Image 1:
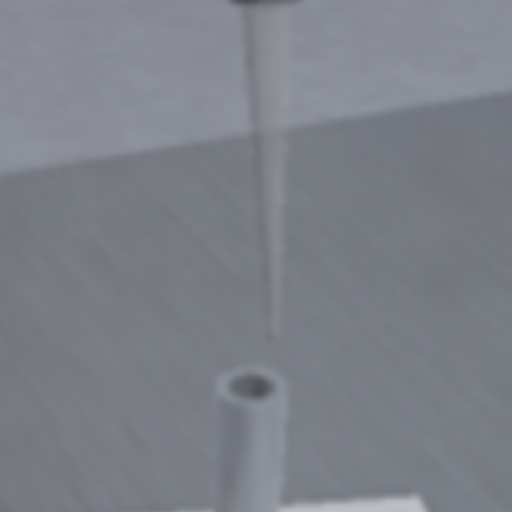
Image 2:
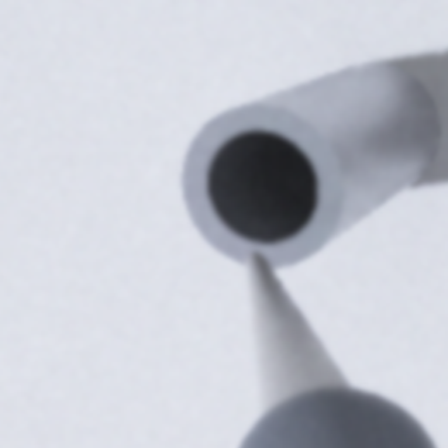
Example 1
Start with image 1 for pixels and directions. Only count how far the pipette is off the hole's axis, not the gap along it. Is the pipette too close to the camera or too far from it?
Too far
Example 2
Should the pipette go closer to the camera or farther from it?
Closer
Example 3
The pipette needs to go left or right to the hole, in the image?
Left
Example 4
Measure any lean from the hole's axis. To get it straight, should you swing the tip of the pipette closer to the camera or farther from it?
farther
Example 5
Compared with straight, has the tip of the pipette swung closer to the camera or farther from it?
closer
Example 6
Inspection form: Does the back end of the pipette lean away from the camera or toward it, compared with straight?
The back end leans 16° away from the camera.
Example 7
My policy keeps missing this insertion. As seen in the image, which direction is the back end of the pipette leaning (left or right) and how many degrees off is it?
Left, 4 degrees
